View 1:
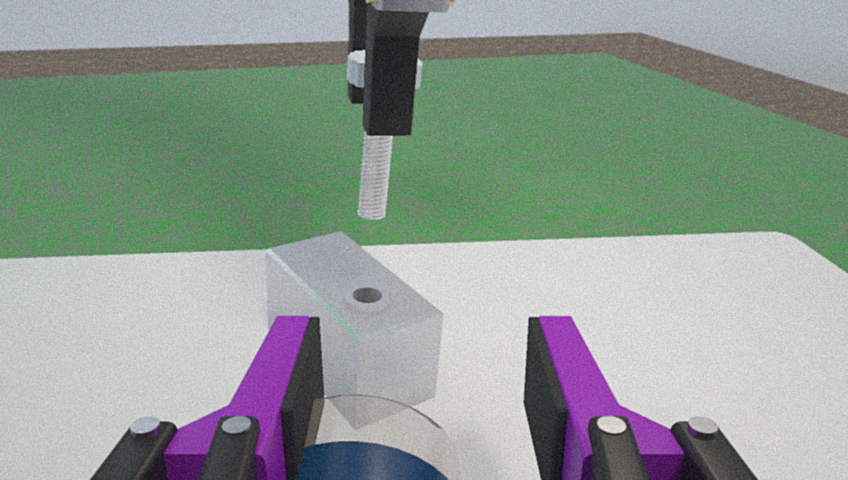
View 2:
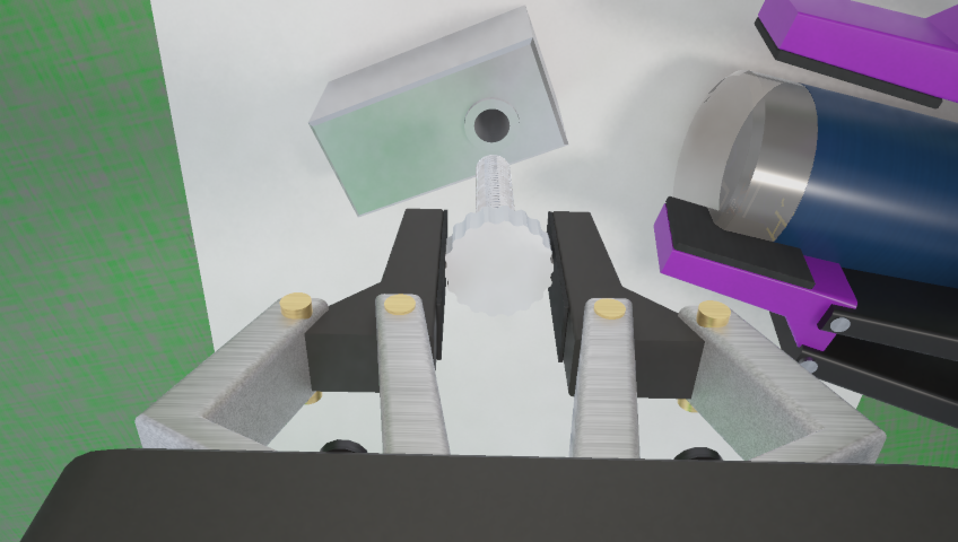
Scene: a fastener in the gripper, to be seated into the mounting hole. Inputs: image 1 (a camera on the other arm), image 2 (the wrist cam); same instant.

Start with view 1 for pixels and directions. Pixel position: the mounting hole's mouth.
(367, 295)

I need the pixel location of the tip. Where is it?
(371, 214)

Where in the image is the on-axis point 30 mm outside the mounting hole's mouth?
(371, 204)

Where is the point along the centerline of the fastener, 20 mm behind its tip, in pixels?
(377, 148)

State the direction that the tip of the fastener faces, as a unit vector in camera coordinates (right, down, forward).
[-0.12, 0.89, 0.45]

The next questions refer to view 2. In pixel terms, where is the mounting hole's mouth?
(491, 125)

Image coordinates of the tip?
(492, 170)

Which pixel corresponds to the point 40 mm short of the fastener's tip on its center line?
(498, 258)

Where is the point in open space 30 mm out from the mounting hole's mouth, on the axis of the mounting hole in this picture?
(494, 177)

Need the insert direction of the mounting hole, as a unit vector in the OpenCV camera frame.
[0.02, -0.55, 0.84]

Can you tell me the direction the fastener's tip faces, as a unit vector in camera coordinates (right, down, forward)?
[0.01, -0.51, 0.86]

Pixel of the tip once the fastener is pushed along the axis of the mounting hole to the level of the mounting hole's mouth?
(490, 124)

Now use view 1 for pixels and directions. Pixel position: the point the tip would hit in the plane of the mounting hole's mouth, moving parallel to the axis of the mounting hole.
(368, 294)

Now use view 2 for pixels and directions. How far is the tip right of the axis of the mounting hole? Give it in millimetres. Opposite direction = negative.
0

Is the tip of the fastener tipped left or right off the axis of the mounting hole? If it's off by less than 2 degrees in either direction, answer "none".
none

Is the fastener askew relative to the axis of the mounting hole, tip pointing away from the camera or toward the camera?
Away

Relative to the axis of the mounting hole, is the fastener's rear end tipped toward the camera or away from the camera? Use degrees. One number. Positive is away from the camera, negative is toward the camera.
-2.5
